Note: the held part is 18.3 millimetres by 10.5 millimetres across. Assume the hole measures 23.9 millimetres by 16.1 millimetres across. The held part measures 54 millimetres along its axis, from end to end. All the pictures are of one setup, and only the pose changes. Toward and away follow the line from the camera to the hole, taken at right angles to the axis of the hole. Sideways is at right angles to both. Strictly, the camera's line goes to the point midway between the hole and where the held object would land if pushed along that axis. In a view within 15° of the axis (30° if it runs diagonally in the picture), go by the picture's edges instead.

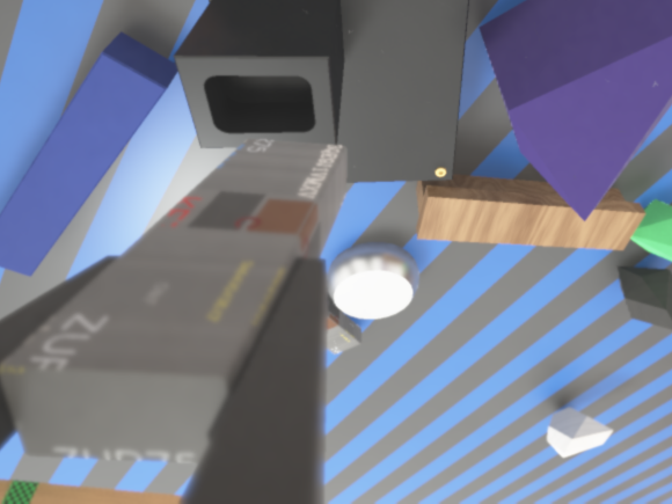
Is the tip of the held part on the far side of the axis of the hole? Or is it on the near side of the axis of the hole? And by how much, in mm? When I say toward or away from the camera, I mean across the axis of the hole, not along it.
near side, 9.0 mm
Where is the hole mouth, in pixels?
(262, 105)
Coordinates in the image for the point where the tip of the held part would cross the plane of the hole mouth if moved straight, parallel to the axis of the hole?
(312, 85)

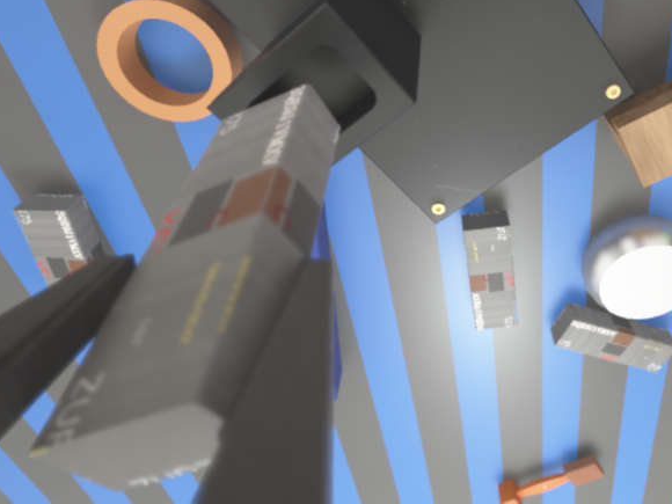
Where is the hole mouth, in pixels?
(311, 106)
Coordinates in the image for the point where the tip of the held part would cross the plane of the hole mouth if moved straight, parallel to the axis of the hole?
(295, 102)

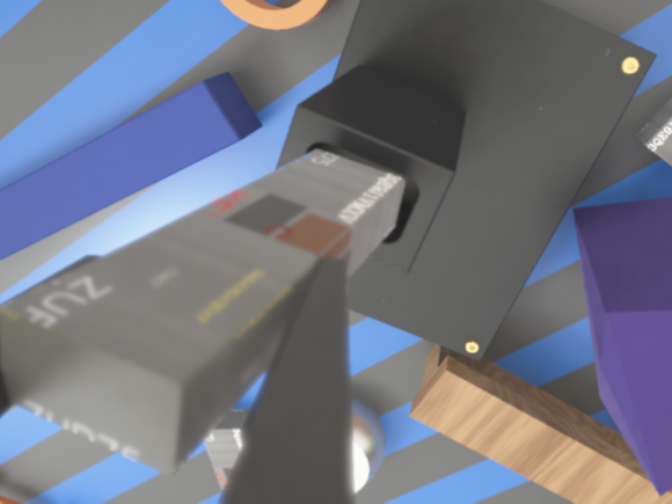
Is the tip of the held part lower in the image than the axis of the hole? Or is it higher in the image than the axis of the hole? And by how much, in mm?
higher, 3.6 mm
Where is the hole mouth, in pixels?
(355, 194)
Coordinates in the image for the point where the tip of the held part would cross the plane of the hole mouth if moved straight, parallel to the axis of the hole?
(361, 178)
